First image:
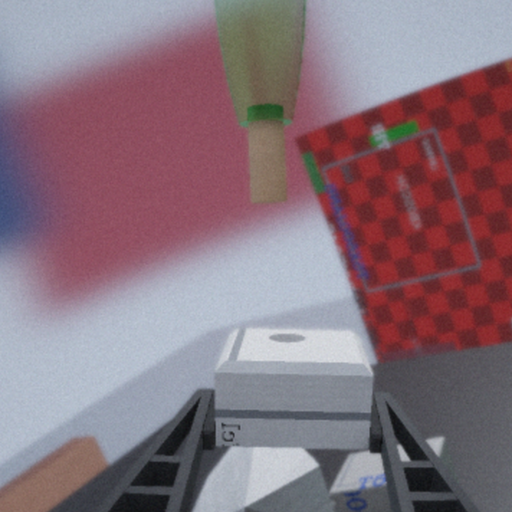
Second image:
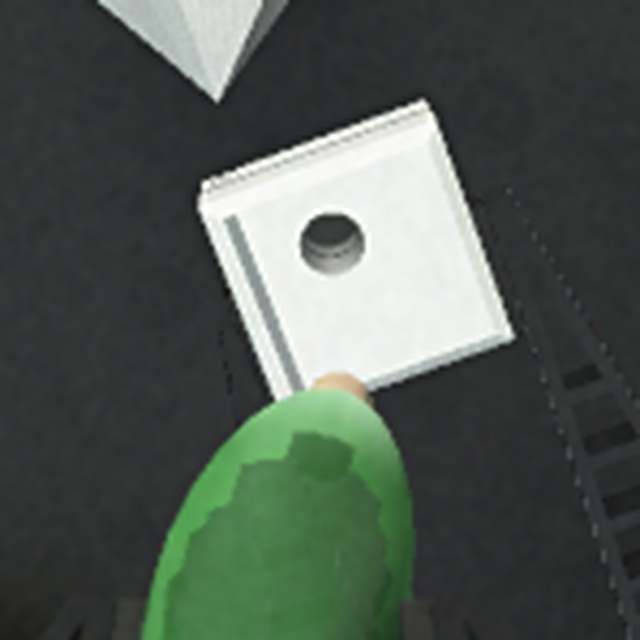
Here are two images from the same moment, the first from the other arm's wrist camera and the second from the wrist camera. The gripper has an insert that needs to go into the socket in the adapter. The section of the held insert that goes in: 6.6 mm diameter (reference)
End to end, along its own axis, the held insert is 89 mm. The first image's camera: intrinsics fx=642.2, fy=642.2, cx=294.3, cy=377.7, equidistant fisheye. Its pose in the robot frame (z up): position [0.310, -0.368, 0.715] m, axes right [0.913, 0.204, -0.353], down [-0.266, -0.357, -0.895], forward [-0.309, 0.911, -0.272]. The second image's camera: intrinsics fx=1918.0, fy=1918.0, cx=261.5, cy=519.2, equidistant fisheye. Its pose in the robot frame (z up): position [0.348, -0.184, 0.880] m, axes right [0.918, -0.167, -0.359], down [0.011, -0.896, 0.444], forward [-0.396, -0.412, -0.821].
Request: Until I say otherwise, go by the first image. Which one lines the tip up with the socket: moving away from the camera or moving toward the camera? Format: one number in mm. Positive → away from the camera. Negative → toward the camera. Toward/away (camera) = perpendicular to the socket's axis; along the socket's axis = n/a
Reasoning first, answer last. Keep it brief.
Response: The first image: tip at (269, 202), socket at (287, 337)
The second image: tip at (338, 402), socket at (332, 244)
Let g be the gap along the axis, d the offset away from the first image's camera, and s the offset to the right in the first image
s ≈ -3.9 mm
In the first image it looks 24.7 mm out along the axis: 0.97 g + 0.25 d = 24.7
In the second image it looks 15.8 mm out along the axis: 0.23 g - 0.94 d - 0.24 s = 15.8
Solving: g = 27.8 mm, d = -9.0 mm
Answer: 9.0
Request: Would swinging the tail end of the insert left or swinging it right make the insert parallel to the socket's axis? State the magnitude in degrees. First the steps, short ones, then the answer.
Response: Tip at (269, 202)
30 mm back along its center line: (262, 45)
If it were straight, that would be at (272, 40)
The difference has a component of 10.6 px left
At about 5.5 px/mm, that's 10.6 / 5.5 = 1.9 mm
Its tail end leans asin(1.9 / 30) = 4° that way, so its tip points right
Answer: Right, 4°
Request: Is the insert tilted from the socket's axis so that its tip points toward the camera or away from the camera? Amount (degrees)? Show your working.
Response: If it were straight, the insert would be seen about 87° from end-on
It's seen about 94° from end-on
Its tail end leans 94 - 87 = 7° away from the camera, so its tip points toward the camera
Answer: Toward, 7°
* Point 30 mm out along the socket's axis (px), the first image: (290, 189)
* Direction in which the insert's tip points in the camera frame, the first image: [0.05, 0.98, 0.21]
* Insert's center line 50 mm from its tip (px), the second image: (293, 554)
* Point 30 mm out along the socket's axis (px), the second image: (342, 314)
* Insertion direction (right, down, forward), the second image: [0.00, -0.37, 0.93]
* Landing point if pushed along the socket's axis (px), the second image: (330, 327)
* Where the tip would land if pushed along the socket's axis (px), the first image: (267, 349)
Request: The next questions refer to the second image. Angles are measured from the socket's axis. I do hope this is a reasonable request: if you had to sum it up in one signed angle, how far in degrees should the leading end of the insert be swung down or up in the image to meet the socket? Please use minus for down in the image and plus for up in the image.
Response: +5°
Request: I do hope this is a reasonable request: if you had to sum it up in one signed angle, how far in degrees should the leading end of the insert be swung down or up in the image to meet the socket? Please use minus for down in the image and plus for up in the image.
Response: +5°
